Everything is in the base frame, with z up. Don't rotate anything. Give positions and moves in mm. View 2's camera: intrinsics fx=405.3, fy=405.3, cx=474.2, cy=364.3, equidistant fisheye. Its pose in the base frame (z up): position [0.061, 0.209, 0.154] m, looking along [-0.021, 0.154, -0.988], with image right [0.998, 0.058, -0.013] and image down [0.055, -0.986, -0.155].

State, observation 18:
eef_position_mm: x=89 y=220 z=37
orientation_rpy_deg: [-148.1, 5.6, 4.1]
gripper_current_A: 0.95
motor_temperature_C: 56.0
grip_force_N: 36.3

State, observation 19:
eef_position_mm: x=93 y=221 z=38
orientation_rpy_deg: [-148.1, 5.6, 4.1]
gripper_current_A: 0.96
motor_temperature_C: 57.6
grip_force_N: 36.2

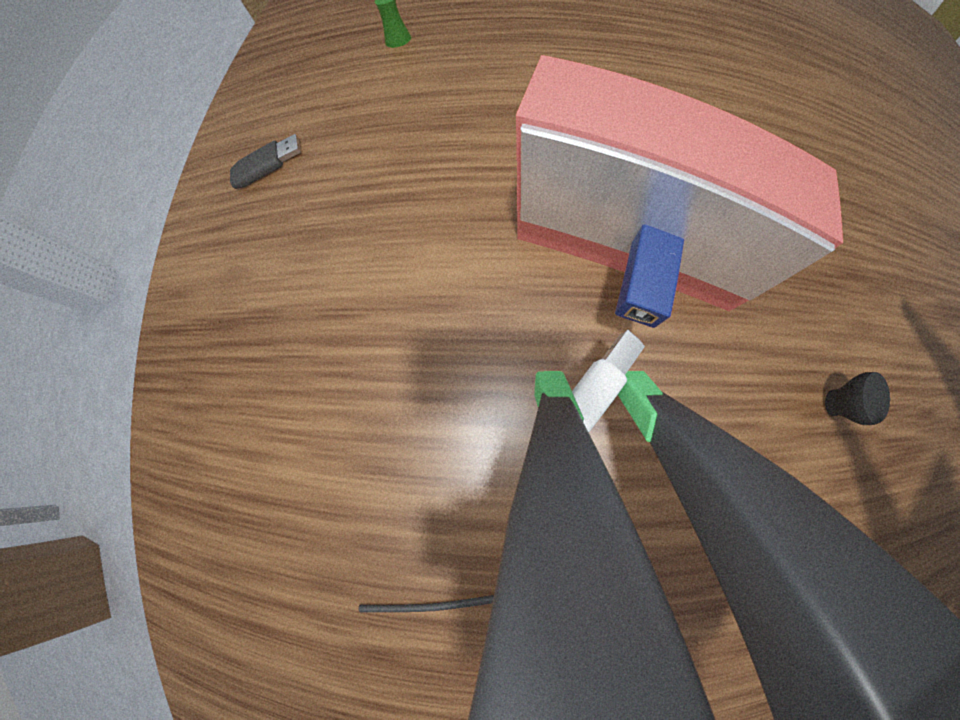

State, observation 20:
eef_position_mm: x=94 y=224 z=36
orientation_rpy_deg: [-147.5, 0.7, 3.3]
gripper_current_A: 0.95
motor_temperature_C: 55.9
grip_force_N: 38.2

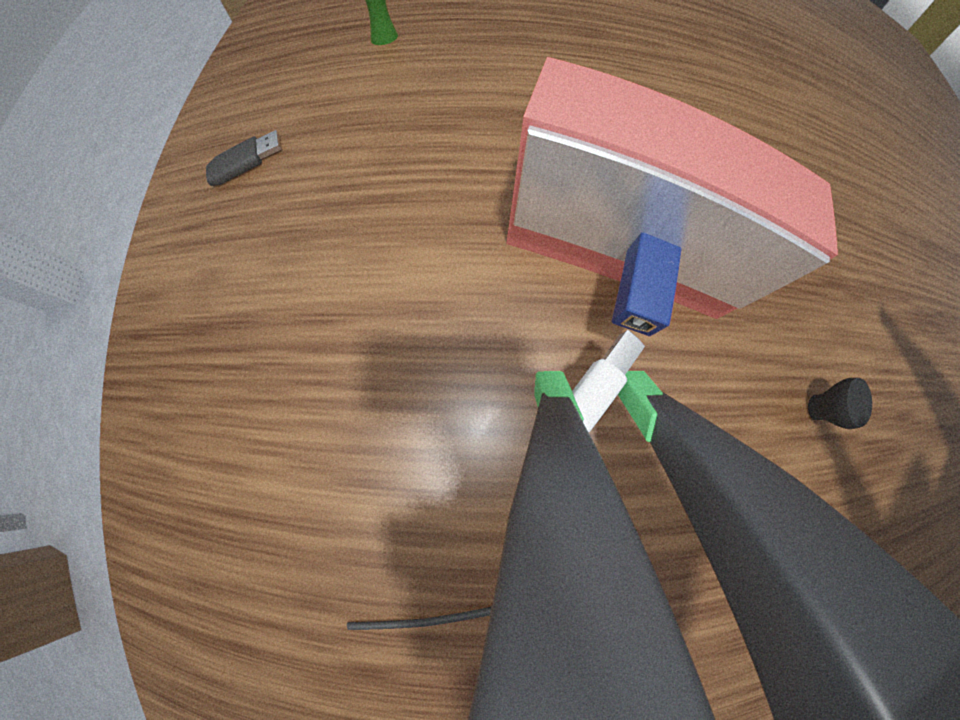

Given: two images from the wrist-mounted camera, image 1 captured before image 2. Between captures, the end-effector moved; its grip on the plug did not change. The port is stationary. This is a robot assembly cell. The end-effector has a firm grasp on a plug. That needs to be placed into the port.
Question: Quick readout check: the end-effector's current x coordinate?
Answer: 94

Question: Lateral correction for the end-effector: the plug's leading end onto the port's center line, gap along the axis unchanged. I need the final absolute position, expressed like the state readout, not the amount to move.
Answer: x=95 y=224 z=37

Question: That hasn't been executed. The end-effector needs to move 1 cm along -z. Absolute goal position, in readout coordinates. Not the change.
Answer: x=94 y=224 z=26

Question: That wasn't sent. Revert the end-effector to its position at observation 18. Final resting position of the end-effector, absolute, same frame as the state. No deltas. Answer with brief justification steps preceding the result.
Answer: Now at x=94 y=224 z=36
Move by x=-5 y=-4 z=1
x: 94 - 5 = 89
y: 224 - 4 = 220
z: 36 + 1 = 37
Answer: x=89 y=220 z=37

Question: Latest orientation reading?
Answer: [-147.5, 0.7, 3.3]
